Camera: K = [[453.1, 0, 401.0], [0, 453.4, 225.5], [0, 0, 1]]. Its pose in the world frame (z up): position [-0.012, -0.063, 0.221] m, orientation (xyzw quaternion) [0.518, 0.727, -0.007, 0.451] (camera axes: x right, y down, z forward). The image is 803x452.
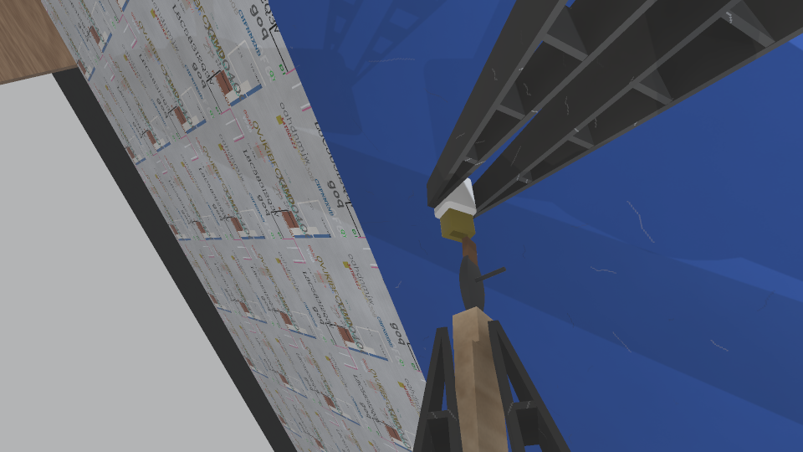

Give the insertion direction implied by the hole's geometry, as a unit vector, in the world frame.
[-0.19, -0.69, -0.70]

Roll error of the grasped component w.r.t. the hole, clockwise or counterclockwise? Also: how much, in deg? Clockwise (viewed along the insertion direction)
Clockwise, 24°

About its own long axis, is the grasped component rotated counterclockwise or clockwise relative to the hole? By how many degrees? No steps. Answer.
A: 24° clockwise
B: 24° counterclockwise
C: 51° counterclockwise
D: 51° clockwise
A

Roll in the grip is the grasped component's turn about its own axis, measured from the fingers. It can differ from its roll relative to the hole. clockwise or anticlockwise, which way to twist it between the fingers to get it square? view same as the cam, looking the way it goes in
clockwise

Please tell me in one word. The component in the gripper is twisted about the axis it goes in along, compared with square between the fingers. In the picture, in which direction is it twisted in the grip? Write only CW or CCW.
CCW

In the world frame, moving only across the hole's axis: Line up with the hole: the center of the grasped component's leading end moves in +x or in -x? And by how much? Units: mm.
-x, 1.4 mm

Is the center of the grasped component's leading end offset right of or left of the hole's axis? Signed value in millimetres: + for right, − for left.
2.9

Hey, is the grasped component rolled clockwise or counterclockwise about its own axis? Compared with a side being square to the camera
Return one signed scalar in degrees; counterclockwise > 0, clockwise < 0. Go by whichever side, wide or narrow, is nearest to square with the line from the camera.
31

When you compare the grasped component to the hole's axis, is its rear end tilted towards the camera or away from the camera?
Towards

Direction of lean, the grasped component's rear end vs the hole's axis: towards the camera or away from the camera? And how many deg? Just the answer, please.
Towards, 6°

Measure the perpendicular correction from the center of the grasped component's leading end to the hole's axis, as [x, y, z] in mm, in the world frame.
[-1.4, -2.2, 2.5]

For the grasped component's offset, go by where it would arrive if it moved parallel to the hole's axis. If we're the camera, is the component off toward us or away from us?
away from us

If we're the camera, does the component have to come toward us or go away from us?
toward us

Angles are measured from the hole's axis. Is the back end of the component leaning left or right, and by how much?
Left, 4°

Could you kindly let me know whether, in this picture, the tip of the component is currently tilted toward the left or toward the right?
The tip is tilted toward the right.

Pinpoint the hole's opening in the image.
(458, 234)

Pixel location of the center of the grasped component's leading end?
(468, 241)

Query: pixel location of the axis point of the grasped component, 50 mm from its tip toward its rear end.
(479, 396)

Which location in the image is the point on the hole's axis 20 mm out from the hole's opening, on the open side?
(466, 290)

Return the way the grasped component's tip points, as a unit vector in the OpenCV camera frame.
[0.05, -0.72, 0.69]

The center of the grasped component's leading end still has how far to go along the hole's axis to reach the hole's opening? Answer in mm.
1.4 mm

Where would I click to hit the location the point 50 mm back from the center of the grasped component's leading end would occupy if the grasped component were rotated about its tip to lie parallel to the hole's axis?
(495, 403)

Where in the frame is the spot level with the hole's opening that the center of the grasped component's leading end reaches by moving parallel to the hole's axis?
(468, 237)
